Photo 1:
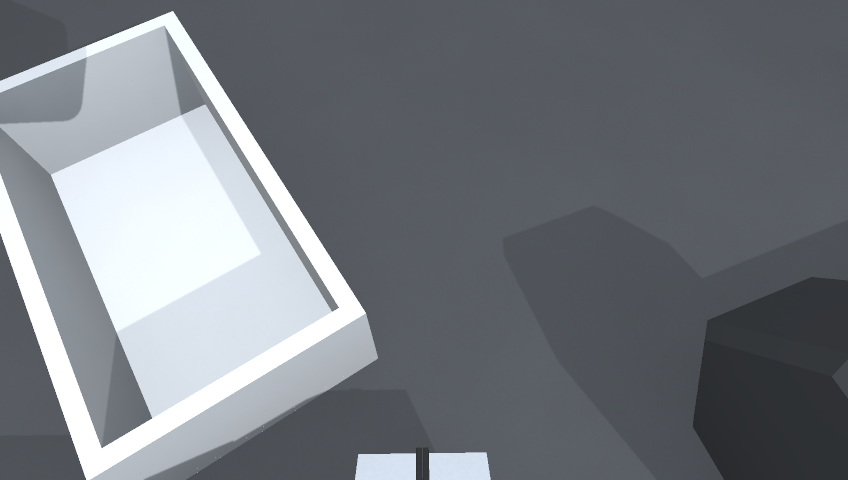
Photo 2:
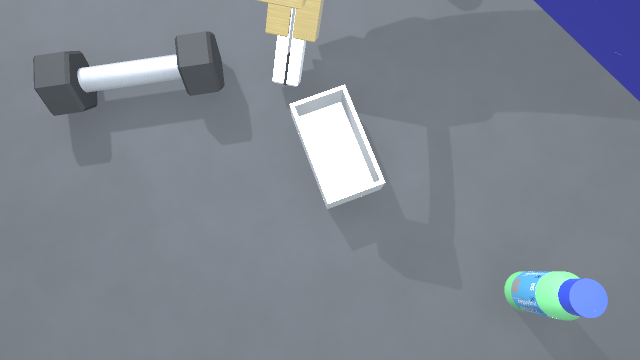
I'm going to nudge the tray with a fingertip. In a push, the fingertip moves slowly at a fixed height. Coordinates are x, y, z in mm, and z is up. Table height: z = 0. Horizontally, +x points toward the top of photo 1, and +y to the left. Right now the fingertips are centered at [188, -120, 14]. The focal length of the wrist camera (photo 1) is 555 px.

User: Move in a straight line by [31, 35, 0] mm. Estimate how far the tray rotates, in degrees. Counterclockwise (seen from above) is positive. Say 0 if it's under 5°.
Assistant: 0

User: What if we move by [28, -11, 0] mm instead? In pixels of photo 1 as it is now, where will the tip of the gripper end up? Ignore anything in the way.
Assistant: [471, 347]

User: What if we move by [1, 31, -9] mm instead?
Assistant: [284, 475]

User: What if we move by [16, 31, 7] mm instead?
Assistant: [280, 394]
